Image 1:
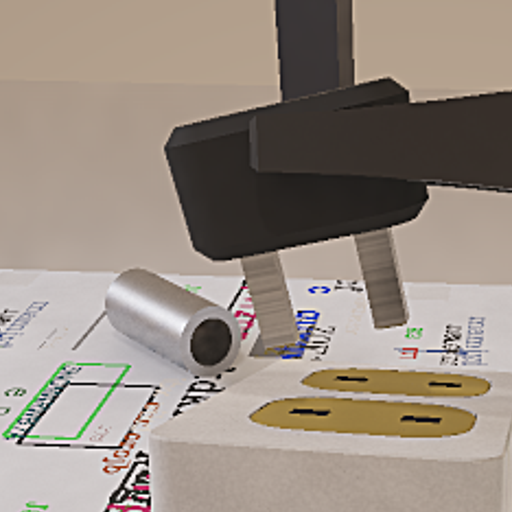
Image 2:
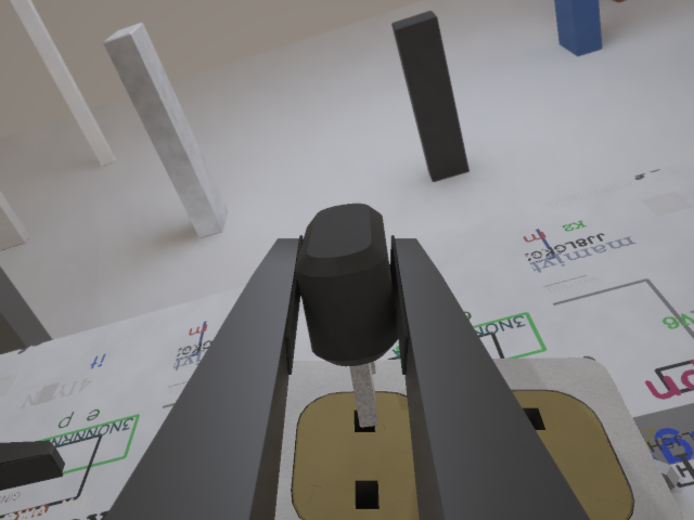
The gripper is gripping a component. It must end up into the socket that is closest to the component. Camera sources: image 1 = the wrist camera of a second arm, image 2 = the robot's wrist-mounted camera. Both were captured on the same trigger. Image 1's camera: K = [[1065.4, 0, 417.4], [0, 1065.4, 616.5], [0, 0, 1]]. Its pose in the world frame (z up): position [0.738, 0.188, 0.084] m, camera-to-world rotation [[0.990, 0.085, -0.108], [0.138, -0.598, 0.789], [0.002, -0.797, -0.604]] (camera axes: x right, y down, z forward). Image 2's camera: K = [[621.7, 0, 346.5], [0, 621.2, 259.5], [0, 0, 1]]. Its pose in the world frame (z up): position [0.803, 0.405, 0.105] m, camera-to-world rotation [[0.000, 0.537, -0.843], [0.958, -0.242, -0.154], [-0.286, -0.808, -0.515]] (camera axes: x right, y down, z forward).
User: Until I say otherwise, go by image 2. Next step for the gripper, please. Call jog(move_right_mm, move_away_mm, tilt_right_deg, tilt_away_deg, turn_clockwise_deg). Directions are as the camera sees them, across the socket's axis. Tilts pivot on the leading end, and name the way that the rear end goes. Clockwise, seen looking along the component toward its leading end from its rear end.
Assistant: jog(-0.7, -6.0, 9, -13, 0)
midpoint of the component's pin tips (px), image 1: [337, 335]
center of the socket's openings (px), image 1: [365, 415]
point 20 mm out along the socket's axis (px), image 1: [367, 309]
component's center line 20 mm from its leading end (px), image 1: [311, 228]
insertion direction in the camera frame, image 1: [-0.04, 0.93, 0.37]
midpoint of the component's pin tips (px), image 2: [368, 392]
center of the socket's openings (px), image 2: [365, 455]
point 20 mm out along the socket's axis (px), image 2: [365, 394]
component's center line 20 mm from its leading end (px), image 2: [355, 316]
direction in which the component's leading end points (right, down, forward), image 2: [0.16, 0.93, 0.32]
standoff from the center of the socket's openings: 14.8 mm
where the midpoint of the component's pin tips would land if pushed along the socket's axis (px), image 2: [368, 436]
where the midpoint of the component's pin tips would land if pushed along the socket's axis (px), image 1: [336, 413]

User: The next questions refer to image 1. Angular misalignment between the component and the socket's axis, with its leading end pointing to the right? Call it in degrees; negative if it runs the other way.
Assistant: 14.5

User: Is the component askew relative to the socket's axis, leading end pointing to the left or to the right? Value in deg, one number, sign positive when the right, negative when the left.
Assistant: 14.5

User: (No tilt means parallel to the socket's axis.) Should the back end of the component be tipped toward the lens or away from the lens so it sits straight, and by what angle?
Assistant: Away from the lens, 5.7°

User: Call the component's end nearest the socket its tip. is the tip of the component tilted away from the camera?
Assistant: yes
